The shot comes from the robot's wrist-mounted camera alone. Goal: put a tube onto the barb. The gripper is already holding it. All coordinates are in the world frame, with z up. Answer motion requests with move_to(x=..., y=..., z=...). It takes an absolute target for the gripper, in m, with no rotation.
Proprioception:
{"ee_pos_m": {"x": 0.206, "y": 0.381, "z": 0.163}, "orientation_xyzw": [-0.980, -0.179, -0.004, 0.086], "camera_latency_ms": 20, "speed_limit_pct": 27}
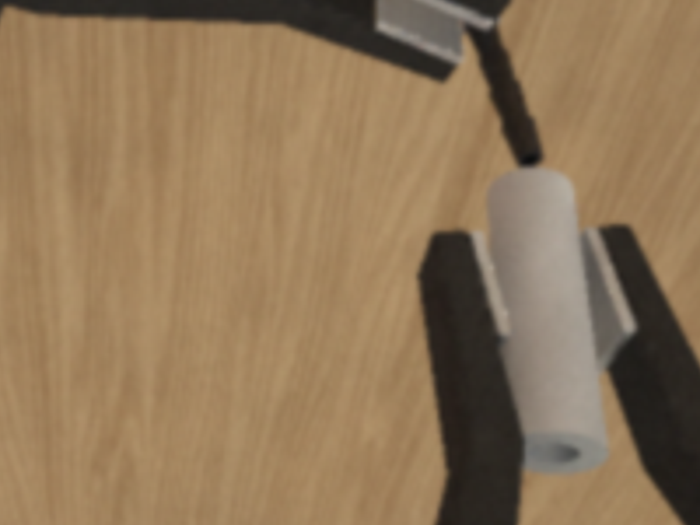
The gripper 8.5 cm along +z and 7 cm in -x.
move_to(x=0.136, y=0.381, z=0.248)
